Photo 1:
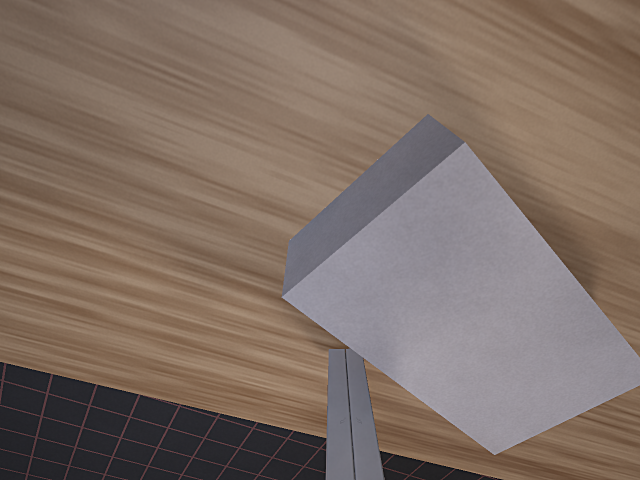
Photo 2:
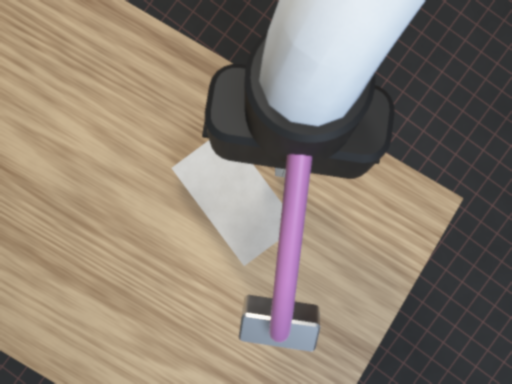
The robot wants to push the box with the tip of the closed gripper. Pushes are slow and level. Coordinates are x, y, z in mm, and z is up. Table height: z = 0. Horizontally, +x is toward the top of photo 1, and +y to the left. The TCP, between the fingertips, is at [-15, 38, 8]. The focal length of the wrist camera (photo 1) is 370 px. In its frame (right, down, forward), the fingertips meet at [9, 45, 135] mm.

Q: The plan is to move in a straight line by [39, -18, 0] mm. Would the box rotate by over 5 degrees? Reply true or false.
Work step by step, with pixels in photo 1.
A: The push goes from [344, 363] to [406, 274].
In photo 1, it goes mostly up.
The center of mass is at [465, 306]. Projected to the push's height, it's at [459, 294].
The push's line passes left of the center of mass.
Pushing up, left of the center of mass, turns it clockwise.
Answer: true

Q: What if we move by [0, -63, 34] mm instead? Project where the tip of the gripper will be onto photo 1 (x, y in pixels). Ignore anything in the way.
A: [572, 455]

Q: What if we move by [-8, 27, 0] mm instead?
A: [271, 378]

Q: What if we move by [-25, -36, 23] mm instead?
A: [450, 467]

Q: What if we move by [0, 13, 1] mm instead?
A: [307, 364]
